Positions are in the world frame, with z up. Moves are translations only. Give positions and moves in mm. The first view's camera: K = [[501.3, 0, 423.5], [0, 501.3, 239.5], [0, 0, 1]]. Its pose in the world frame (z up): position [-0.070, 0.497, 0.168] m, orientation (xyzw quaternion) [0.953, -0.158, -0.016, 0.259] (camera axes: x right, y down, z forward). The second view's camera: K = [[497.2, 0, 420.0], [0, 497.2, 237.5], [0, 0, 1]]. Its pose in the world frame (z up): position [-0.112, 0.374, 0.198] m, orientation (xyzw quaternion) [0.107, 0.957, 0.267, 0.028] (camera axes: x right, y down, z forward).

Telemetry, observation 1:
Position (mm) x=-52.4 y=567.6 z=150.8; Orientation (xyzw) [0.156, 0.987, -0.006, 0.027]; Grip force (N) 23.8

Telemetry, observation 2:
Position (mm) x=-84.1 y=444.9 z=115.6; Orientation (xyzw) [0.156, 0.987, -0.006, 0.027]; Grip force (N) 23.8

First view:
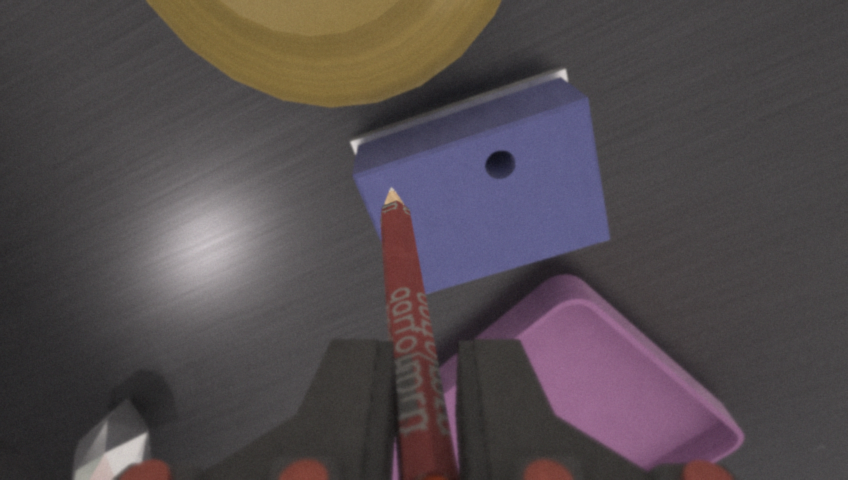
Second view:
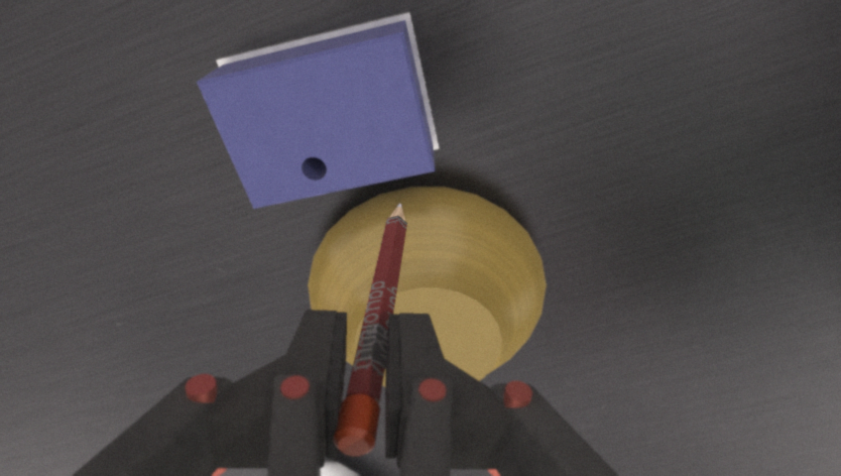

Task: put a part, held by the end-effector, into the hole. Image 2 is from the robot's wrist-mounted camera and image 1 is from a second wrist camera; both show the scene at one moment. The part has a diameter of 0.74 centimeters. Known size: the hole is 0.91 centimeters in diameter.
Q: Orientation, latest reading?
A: [0.156, 0.987, -0.006, 0.027]

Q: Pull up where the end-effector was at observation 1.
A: x=-52.4 y=567.6 z=150.8

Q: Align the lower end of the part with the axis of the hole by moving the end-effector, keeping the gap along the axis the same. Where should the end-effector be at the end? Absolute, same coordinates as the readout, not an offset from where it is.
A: x=-54.4 y=433.5 z=115.6
